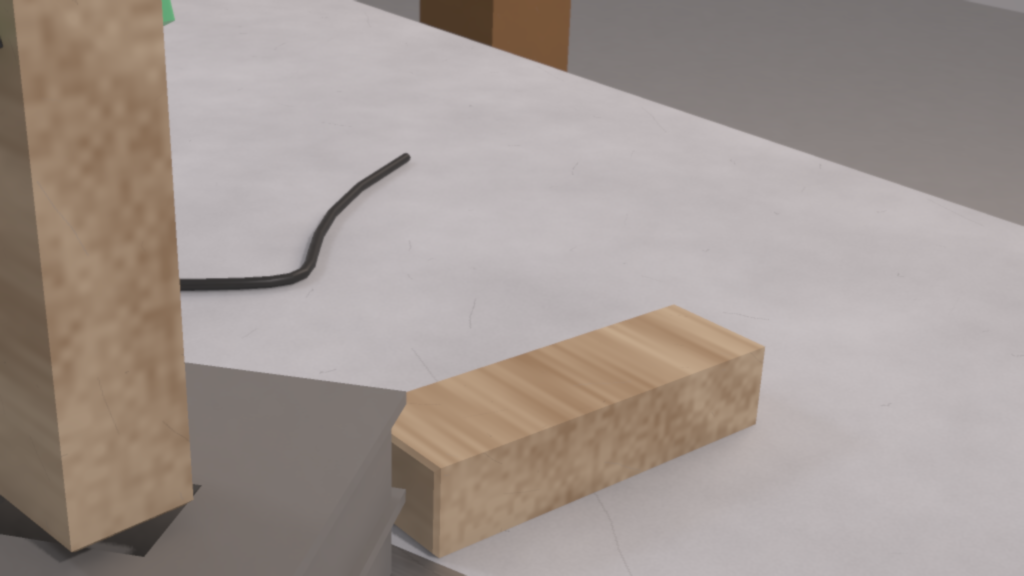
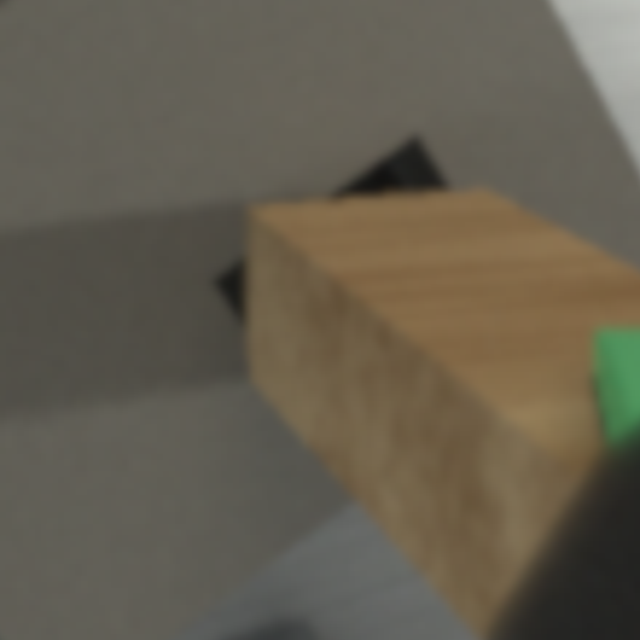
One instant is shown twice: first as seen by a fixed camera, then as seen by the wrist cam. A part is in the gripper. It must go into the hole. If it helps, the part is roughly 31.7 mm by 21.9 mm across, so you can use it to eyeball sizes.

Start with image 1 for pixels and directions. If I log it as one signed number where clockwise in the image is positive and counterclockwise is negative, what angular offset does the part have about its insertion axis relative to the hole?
32°
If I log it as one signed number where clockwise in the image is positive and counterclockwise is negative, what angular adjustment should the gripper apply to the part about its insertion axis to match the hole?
-32°
